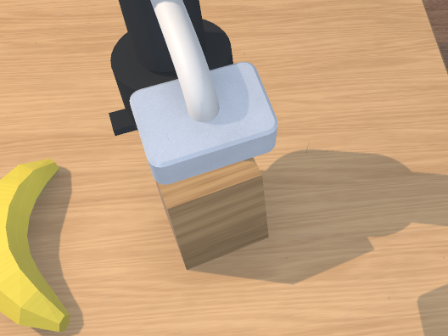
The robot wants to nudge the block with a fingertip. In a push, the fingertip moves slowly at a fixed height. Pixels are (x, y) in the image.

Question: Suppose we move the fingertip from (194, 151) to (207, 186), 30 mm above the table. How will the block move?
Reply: It slides along with almost no turn.

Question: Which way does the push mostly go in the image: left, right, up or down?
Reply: down
